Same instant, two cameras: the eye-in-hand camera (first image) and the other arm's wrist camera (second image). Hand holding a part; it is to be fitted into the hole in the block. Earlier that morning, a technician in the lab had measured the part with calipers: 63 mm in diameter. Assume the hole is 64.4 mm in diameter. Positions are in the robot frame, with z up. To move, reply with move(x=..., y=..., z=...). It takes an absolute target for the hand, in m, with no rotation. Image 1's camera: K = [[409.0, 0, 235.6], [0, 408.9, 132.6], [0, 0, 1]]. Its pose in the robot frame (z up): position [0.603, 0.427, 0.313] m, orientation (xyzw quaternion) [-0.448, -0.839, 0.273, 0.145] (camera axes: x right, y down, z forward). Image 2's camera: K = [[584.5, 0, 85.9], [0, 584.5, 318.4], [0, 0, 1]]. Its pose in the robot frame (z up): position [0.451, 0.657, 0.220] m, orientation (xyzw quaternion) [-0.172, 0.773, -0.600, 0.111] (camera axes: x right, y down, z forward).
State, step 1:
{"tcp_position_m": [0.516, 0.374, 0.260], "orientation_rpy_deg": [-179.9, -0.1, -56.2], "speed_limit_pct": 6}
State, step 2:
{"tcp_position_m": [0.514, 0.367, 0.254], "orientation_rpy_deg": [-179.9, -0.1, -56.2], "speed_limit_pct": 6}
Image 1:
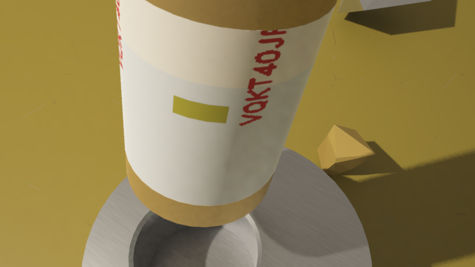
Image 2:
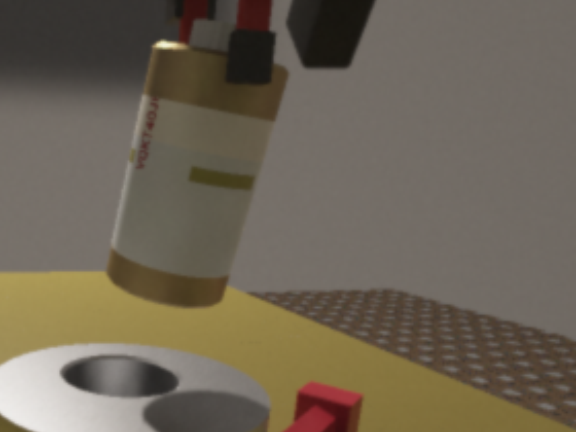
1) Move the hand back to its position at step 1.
move(x=0.516, y=0.374, z=0.260)
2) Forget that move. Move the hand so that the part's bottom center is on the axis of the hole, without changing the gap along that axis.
move(x=0.533, y=0.373, z=0.254)
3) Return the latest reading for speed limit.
6%
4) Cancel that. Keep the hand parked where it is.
move(x=0.514, y=0.367, z=0.254)
